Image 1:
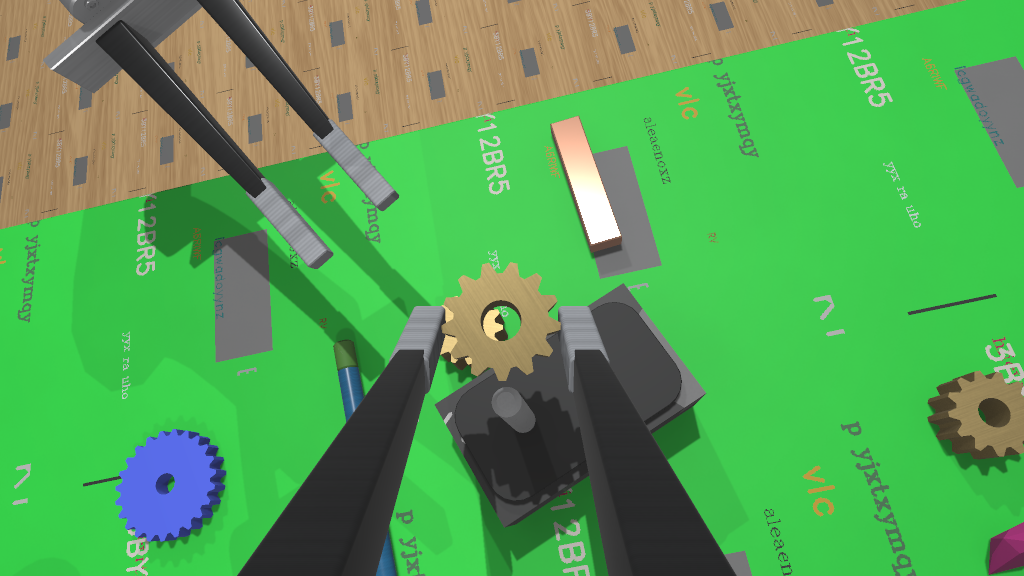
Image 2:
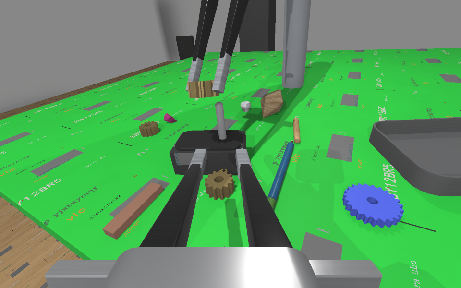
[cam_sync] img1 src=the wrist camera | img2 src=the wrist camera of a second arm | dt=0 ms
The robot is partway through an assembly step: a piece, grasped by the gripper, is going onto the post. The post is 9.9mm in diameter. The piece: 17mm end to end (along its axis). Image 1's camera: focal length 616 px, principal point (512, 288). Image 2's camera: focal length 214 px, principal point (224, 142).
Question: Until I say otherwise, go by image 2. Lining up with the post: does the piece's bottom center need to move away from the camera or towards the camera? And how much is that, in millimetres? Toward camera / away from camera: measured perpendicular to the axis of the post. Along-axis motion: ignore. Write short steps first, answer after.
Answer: Bottom at (204, 96), post at (218, 102)
Gap along the axis ≈ 14.4 mm
Pushed straight on, it lands at (206, 108)
Its miss has a component of 4.4 px towards the camera
Scale that way ≈ 0.3 px/mm
Offset = 4.4 / 0.3 = 14.7 mm
Final answer: Away, 14.7 mm
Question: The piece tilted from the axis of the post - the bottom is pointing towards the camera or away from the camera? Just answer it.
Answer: Towards
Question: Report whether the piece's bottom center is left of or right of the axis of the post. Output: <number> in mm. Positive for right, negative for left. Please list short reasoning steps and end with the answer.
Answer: Bottom at (204, 96), post at (218, 102)
Gap along the axis ≈ 14.4 mm
Pushed straight on, it lands at (206, 108)
Its miss has a component of 13.4 px left
Scale that way ≈ 0.85 px/mm
Offset = 13.4 / 0.85 = 15.8 mm
Final answer: -15.8
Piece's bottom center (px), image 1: (501, 324)
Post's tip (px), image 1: (505, 401)
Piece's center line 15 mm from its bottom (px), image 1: (501, 321)
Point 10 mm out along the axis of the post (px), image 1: (501, 396)
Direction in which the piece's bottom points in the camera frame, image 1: [0.00, 0.13, 0.99]
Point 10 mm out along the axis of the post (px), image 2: (217, 94)
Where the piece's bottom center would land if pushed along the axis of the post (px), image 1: (508, 336)
